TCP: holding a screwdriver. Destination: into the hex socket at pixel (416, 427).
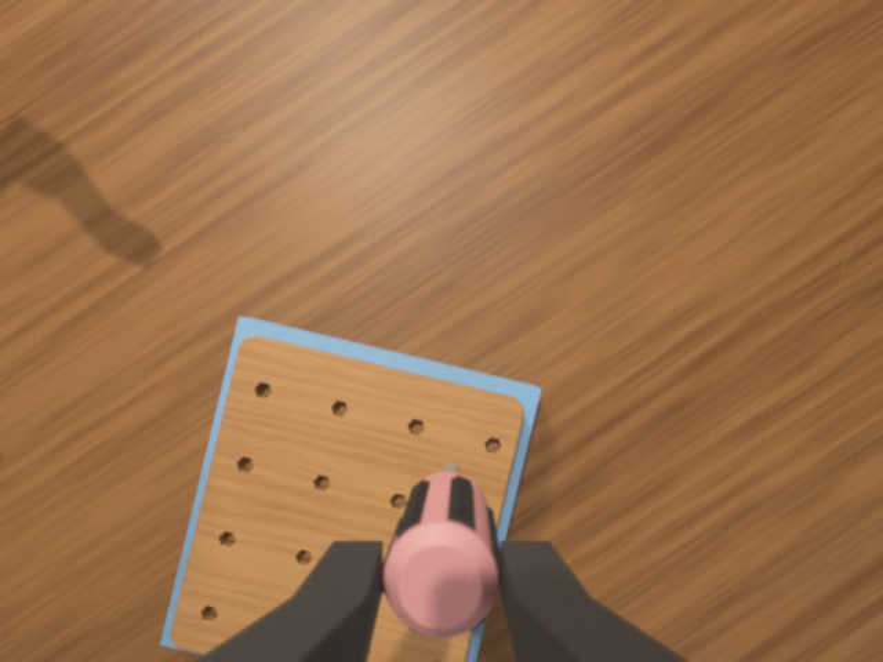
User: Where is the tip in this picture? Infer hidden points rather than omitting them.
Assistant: [451, 470]

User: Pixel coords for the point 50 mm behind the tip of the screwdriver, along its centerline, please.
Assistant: [447, 514]

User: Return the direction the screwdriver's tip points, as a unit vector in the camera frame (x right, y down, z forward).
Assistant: [0.04, 0.01, 1.00]

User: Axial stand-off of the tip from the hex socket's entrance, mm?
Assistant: Can't tell exactly when looking along the axis: probably 1 to 25 mm. A side view would help.

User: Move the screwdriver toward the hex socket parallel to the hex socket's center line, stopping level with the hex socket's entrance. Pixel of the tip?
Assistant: [450, 457]

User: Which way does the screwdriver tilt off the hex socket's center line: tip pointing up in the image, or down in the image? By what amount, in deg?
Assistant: Down, 1°

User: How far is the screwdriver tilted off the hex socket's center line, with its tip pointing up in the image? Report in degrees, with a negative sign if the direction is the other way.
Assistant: -1

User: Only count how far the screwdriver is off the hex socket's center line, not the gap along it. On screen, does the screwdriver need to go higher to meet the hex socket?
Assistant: Yes

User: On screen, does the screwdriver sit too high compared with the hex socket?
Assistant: No

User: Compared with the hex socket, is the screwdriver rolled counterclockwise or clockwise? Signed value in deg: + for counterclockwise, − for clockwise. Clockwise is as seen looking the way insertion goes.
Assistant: +13

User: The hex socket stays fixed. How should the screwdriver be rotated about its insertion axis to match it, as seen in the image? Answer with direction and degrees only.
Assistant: clockwise 13 degrees

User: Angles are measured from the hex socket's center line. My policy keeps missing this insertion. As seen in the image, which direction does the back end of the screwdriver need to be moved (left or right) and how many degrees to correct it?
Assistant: Right, 2 degrees

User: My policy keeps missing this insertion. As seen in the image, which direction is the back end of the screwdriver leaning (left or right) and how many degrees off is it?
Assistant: Left, 2 degrees

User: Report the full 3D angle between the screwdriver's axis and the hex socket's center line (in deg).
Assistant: 2°
